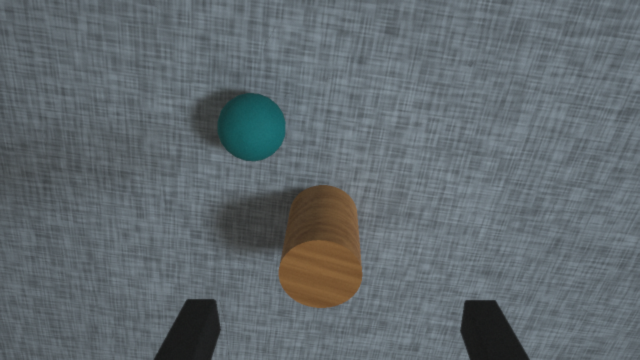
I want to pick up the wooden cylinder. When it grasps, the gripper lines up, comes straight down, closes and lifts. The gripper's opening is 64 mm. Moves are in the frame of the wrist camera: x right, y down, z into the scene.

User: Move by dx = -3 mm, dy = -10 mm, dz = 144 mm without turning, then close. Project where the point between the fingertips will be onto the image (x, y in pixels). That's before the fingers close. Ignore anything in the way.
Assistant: (323, 224)

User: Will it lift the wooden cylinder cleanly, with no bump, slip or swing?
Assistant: Yes
